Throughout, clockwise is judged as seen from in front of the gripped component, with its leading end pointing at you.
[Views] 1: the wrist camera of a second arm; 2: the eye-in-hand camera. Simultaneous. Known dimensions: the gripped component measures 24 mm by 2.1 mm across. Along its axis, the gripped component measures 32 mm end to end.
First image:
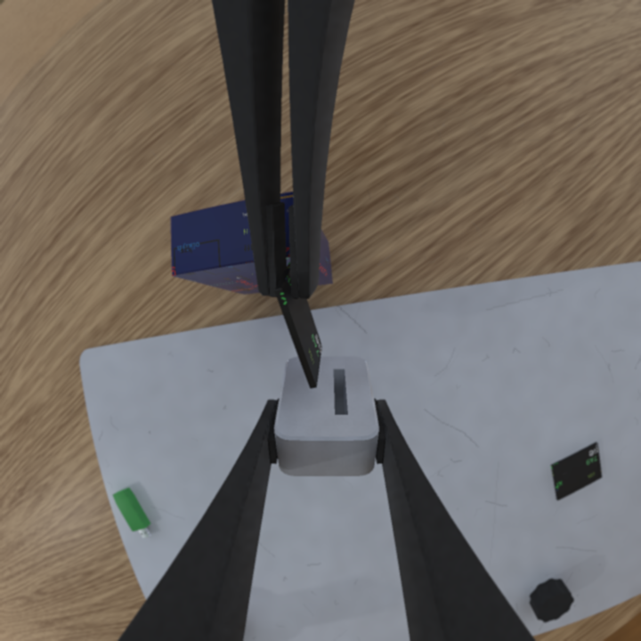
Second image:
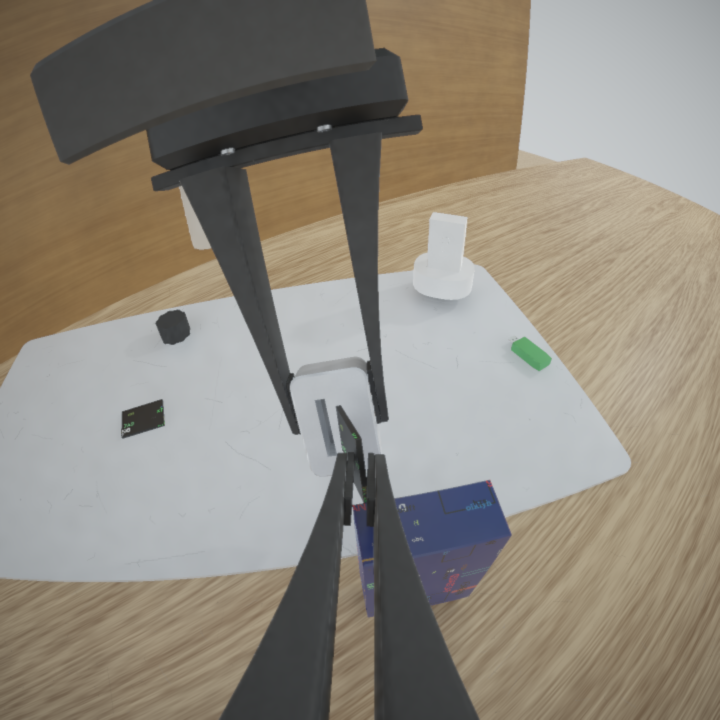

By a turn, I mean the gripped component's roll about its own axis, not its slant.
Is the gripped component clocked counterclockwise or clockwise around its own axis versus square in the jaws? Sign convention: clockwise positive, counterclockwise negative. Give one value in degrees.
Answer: 9
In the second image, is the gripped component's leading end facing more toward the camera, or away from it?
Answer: Away
